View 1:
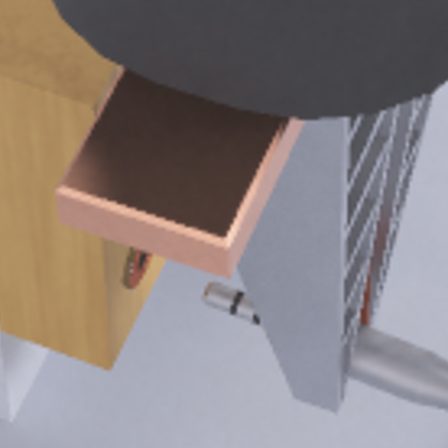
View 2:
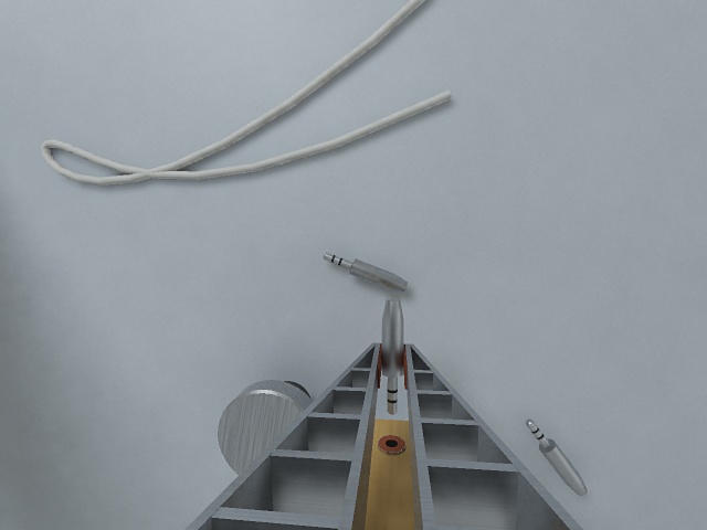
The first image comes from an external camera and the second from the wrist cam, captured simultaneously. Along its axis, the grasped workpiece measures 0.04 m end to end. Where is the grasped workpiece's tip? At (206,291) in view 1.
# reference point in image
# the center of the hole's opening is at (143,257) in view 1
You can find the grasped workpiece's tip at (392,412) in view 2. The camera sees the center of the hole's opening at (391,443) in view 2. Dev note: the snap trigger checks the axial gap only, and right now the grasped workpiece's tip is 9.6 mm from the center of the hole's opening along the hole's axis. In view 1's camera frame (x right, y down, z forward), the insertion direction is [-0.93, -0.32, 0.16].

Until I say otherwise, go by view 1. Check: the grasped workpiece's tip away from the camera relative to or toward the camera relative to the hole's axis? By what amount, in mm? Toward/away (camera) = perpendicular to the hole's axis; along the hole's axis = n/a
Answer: away, 2.4 mm
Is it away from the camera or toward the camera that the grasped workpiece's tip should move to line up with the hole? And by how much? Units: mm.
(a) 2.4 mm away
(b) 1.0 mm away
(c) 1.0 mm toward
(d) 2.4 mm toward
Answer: d
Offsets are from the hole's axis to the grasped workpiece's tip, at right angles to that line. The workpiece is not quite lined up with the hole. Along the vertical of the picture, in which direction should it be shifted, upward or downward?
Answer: Upward
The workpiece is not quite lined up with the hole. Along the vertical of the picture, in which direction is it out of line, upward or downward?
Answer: Downward
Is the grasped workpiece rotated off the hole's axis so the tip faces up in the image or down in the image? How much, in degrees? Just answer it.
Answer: up, 2 degrees
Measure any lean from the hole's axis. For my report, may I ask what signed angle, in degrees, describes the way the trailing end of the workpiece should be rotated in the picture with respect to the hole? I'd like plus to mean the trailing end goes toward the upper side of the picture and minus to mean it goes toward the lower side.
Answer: +2°
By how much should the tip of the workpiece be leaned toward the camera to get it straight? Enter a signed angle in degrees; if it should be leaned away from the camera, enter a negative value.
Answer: -3°
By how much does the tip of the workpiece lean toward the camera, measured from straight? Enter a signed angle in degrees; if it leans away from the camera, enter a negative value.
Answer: 3°
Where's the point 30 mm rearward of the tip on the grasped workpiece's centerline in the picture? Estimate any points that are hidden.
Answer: (405,370)
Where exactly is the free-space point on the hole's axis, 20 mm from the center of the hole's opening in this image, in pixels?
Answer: (276,304)
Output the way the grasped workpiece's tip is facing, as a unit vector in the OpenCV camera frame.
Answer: [-0.93, -0.36, 0.11]
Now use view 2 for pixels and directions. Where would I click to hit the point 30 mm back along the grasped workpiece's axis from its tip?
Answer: (392,328)
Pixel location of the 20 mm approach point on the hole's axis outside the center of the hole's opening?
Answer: (391,388)
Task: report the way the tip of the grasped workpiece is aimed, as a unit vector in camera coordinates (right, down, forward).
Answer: [0.00, 1.00, 0.03]
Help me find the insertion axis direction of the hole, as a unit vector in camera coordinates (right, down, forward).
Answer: [0.01, 1.00, 0.10]
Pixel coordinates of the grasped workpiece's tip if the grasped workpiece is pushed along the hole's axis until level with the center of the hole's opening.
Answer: (392,438)
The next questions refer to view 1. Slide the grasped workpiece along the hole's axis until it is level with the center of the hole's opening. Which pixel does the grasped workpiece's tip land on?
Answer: (143,268)
